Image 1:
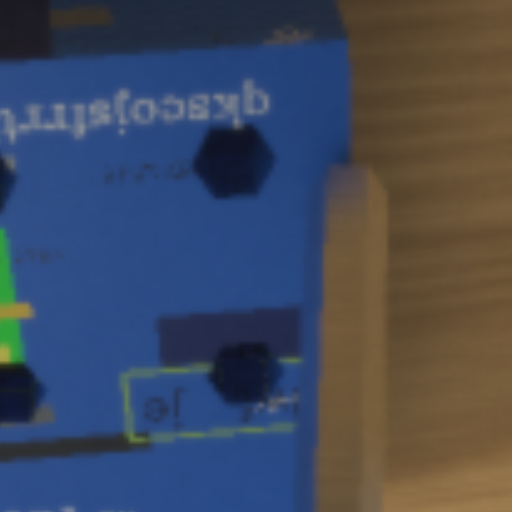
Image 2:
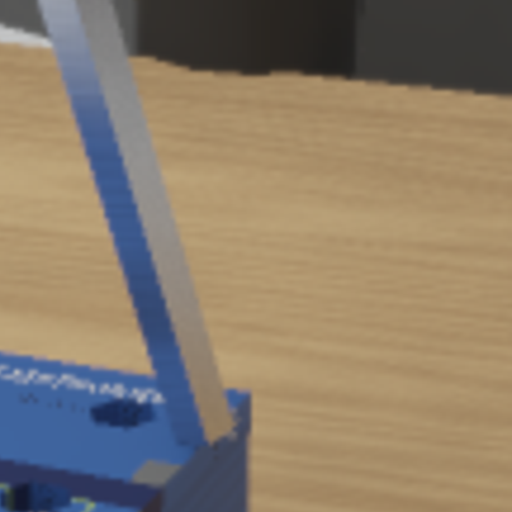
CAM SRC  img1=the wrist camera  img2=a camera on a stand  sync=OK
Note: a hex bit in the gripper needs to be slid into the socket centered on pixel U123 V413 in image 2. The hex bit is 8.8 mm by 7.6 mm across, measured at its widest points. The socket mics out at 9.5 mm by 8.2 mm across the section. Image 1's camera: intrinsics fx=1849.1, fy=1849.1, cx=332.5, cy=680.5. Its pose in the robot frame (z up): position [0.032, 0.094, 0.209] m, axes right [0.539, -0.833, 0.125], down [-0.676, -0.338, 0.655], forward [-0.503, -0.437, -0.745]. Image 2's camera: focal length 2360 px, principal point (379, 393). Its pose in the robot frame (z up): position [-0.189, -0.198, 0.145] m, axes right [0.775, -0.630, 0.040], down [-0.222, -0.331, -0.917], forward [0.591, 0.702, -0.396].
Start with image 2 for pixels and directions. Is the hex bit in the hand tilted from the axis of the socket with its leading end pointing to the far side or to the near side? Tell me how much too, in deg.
13° to the far side
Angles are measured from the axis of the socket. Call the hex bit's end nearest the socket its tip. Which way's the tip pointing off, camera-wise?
Away from the camera.
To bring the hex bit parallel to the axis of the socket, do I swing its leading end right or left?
left
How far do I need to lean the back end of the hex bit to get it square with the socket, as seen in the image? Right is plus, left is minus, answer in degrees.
14°
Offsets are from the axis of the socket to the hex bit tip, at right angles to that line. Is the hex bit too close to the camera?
Yes.
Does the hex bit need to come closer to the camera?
No.
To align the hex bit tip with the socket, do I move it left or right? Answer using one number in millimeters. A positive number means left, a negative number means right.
10.1
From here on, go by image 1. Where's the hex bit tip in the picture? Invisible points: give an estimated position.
(347, 188)
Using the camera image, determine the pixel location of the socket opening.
(234, 162)
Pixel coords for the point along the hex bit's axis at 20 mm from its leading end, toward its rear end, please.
(343, 324)
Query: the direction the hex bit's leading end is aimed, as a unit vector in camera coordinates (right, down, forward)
[0.02, -0.85, 0.53]
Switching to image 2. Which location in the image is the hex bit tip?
(203, 428)
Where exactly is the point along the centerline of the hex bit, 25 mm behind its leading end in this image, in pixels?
(154, 265)
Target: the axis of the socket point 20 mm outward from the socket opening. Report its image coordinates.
(122, 266)
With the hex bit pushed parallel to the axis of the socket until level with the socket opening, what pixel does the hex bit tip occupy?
(203, 438)
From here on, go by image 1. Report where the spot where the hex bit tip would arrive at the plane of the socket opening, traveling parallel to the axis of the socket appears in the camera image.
(345, 182)
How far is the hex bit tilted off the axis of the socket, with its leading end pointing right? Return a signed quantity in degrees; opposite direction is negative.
11
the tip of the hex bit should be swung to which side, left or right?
left
